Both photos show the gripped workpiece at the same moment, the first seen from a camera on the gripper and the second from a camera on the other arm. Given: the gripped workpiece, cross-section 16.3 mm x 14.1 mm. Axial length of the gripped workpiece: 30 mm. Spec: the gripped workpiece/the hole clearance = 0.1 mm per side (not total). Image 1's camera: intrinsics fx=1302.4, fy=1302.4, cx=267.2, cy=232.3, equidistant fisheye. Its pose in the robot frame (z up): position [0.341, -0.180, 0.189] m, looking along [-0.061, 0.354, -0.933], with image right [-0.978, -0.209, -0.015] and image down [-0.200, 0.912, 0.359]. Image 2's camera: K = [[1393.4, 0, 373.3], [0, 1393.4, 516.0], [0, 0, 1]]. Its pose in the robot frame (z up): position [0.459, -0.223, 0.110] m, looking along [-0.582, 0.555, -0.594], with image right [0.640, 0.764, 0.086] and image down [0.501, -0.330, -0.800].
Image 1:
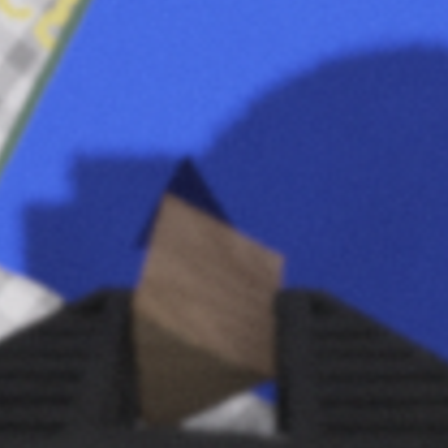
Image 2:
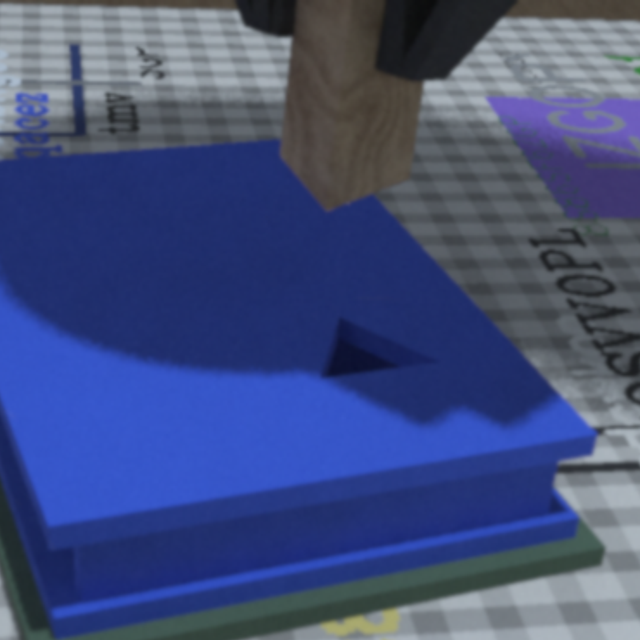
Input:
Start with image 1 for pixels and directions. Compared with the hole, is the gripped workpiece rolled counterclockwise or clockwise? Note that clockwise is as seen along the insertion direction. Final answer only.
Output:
counterclockwise
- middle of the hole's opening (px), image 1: (188, 216)
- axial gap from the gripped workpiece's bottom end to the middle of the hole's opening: 23.0 mm
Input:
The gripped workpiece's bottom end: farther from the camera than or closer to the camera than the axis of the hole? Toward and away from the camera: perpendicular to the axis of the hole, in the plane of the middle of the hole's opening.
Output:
closer
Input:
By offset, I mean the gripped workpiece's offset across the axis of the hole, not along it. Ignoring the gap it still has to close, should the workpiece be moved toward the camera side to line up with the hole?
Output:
No
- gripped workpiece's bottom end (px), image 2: (338, 184)
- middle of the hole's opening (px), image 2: (366, 351)
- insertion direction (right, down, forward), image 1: [0.01, -0.36, 0.93]
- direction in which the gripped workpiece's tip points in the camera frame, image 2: [-0.13, 0.81, 0.57]
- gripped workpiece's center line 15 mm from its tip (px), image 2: (353, 60)
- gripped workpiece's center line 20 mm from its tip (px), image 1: (191, 331)
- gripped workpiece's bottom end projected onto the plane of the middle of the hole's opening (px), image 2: (325, 350)
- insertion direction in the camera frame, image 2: [-0.09, 0.80, 0.59]
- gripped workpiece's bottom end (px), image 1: (206, 254)
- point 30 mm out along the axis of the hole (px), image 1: (170, 305)
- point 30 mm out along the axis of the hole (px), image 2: (387, 130)
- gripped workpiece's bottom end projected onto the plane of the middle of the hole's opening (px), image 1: (216, 192)
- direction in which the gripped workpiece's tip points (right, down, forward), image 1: [0.04, -0.40, 0.92]
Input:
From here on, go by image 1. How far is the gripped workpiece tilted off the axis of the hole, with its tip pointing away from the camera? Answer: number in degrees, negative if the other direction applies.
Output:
-3
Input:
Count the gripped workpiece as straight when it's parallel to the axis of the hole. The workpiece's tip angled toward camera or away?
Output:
toward
